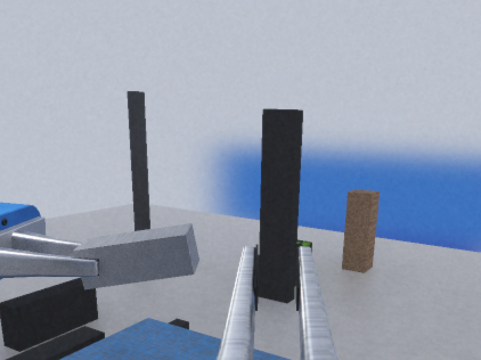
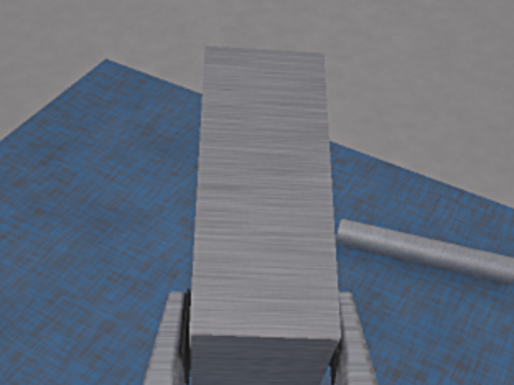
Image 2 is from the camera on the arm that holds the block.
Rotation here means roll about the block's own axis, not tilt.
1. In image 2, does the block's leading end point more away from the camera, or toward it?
Away

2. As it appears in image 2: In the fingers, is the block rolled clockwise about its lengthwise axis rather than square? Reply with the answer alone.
Yes
